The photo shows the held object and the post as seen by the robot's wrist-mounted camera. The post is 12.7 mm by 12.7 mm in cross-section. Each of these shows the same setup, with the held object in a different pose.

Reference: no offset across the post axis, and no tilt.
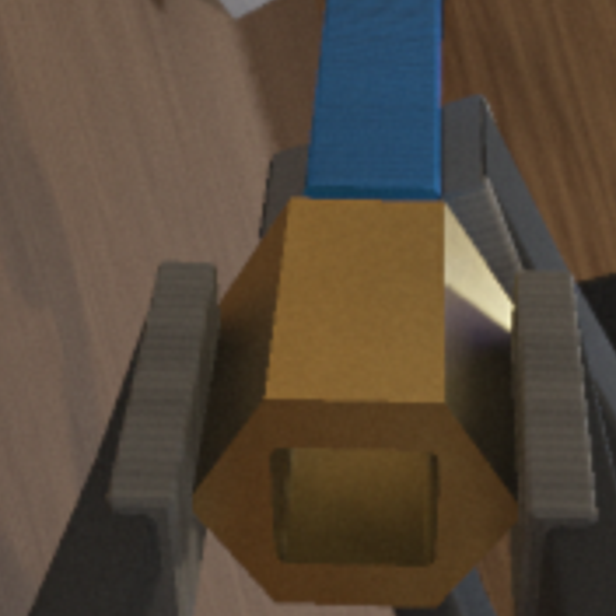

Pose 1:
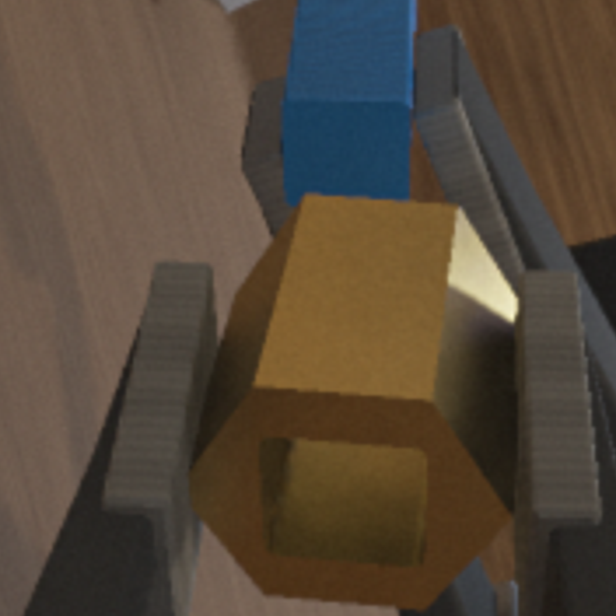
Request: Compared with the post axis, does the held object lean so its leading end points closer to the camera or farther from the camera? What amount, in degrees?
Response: 0 degrees
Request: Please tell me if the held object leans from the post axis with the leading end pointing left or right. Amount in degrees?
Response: Right, 5 degrees
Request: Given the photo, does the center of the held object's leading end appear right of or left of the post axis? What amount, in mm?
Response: Right, 4.2 mm
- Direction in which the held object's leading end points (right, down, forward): [0.11, -0.61, 0.78]

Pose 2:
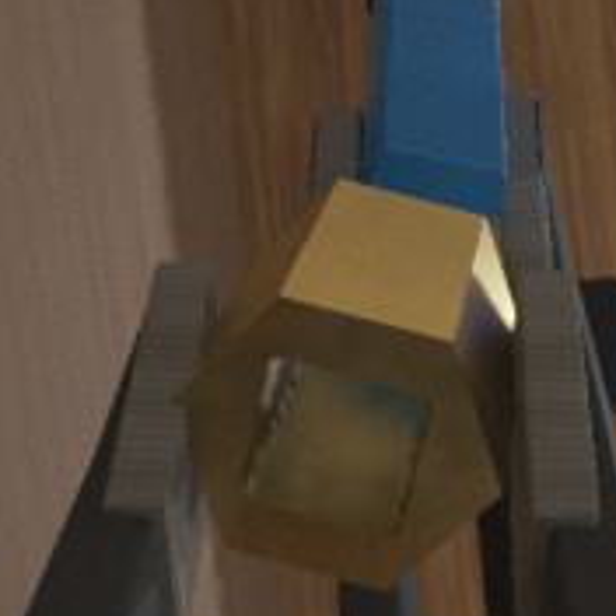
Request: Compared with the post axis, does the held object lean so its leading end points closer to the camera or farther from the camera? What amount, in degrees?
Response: Farther, 15 degrees
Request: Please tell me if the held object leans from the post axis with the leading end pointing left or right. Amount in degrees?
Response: Right, 7 degrees
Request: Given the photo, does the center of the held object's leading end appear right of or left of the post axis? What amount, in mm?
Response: Left, 4.0 mm
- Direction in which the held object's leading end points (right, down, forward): [0.15, -0.41, 0.90]

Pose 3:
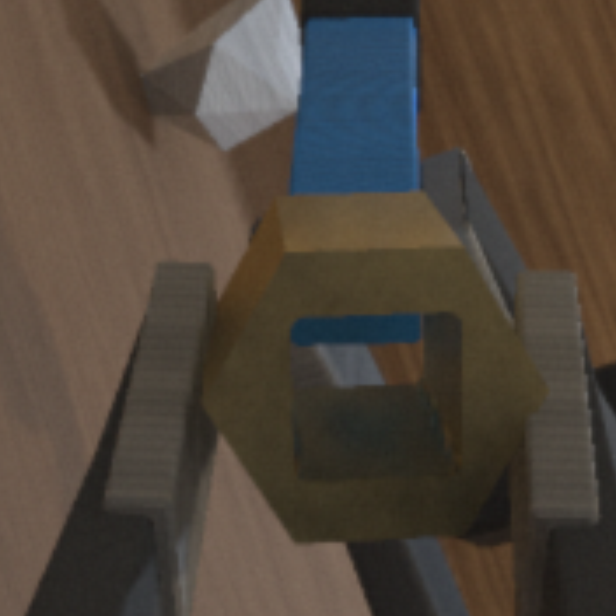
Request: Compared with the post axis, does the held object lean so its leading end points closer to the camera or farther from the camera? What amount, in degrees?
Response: Farther, 21 degrees
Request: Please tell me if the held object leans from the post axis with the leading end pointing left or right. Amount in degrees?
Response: Left, 5 degrees
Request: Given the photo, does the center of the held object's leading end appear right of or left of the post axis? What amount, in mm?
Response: Left, 0.1 mm
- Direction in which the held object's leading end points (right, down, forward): [-0.10, -0.23, 0.97]

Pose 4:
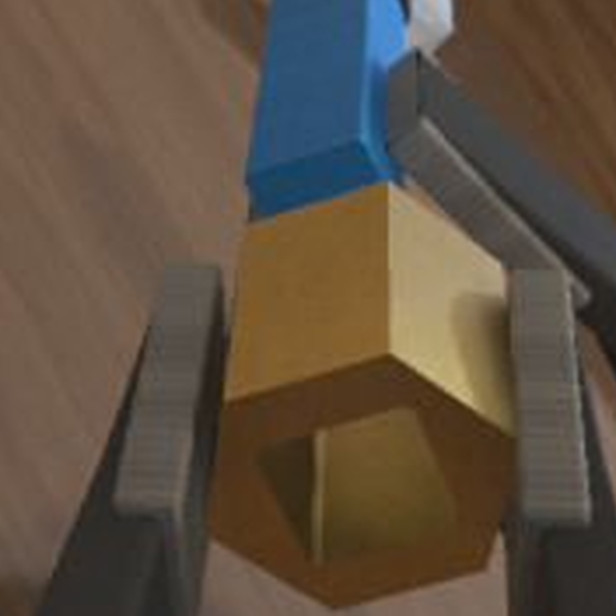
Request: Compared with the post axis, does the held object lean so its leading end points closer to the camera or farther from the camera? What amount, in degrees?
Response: Farther, 3 degrees
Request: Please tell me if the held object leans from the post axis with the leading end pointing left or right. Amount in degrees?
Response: Left, 1 degree
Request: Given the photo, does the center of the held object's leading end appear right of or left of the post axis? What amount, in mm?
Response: Right, 4.0 mm
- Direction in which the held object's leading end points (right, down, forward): [-0.01, -0.56, 0.83]

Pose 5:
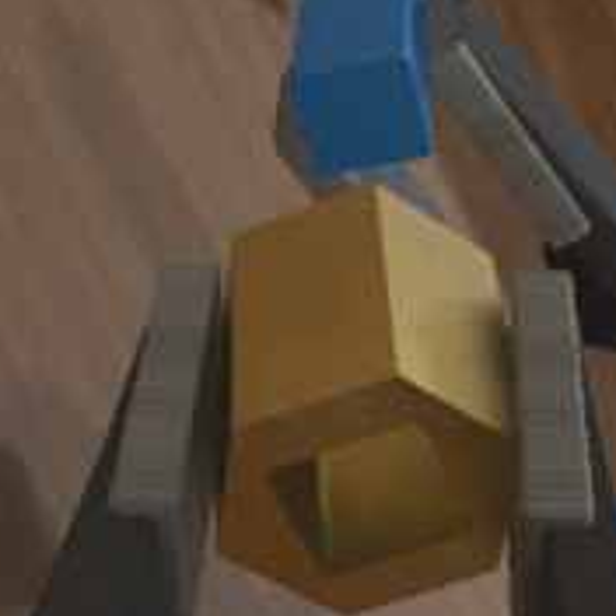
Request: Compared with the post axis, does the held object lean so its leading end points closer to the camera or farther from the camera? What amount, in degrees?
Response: Farther, 2 degrees
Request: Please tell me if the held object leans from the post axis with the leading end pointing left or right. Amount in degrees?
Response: Left, 6 degrees
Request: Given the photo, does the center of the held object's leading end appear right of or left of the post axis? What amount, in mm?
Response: Right, 0.5 mm
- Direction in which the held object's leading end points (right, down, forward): [-0.07, -0.61, 0.79]

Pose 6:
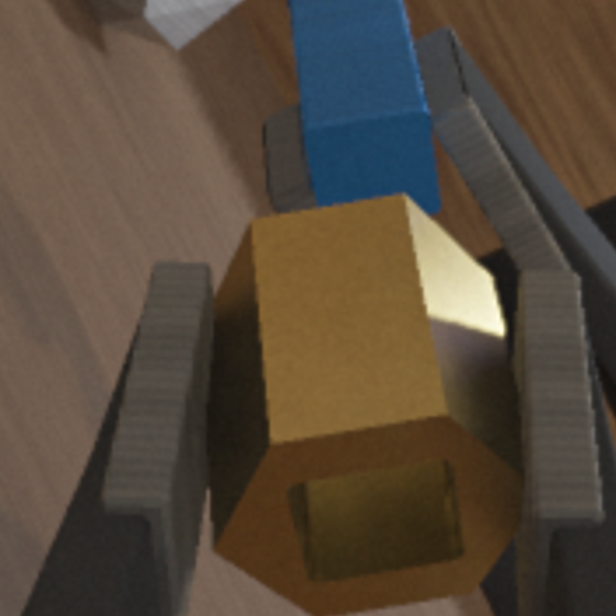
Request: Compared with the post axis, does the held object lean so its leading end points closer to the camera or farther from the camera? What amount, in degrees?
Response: Closer, 6 degrees
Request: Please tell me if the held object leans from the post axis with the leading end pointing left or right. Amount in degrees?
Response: 0 degrees
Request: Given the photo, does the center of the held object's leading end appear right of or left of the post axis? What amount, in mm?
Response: Left, 4.6 mm
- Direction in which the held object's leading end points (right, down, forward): [-0.12, -0.69, 0.71]

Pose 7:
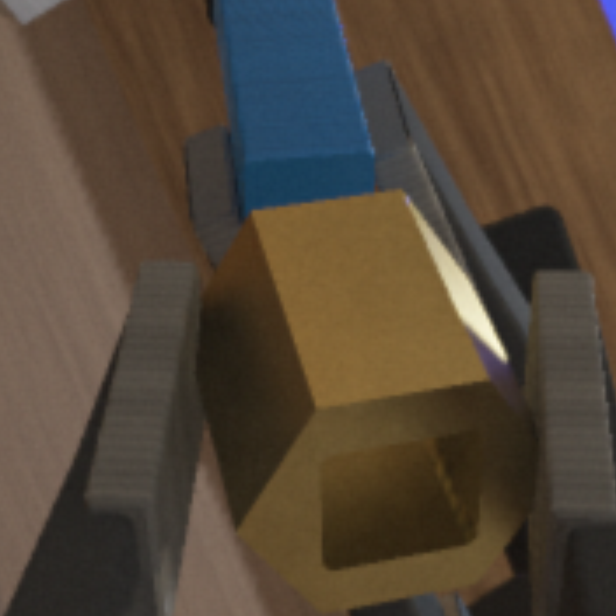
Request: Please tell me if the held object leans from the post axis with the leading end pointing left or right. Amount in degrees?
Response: Left, 6 degrees
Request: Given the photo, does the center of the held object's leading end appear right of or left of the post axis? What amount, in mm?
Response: Left, 0.1 mm
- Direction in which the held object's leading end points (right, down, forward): [-0.25, -0.62, 0.75]
